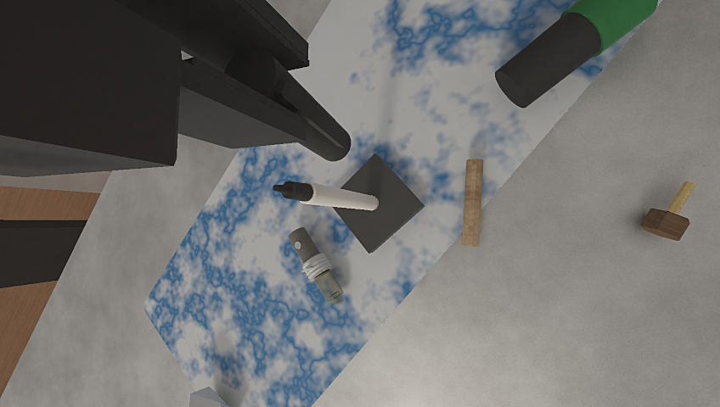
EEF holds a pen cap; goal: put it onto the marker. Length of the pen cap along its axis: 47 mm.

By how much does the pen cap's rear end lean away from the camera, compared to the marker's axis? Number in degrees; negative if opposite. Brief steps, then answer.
Leading end at (334, 144)
30 mm back along its center line: (291, 109)
If it were straight, that would be at (279, 116)
The difference has a component of 9.2 px closer to the camera
At about 3.26 px/mm, that's 9.2 / 3.26 = 2.8 mm
Its rear end leans asin(2.8 / 30) = 5° that way, so its leading end points farther from the camera
Answer: -5
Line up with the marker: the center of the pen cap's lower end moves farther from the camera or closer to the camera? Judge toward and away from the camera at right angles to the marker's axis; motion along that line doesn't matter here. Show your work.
Leading end at (334, 144), marker at (275, 187)
Gap along the axis ≈ 7.5 mm
Pushed straight on, it lands at (344, 149)
Its miss has a component of 55.7 px closer to the camera
Scale that way ≈ 2.23 px/mm
Offset = 55.7 / 2.23 = 25.0 mm
Answer: farther
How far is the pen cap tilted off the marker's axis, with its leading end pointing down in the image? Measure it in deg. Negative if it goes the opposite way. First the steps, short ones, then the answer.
Leading end at (334, 144)
30 mm back along its center line: (291, 109)
If it were straight, that would be at (279, 116)
The difference has a component of 8.9 px up in the image
At about 4.11 px/mm, that's 8.9 / 4.11 = 2.2 mm
Its rear end leans asin(2.2 / 30) = 4° that way, so its leading end points down in the image
Answer: +4
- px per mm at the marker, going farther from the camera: 2.0
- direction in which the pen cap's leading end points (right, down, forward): [0.29, 0.10, 0.95]
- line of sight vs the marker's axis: 39°
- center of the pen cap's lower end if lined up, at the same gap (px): (262, 185)
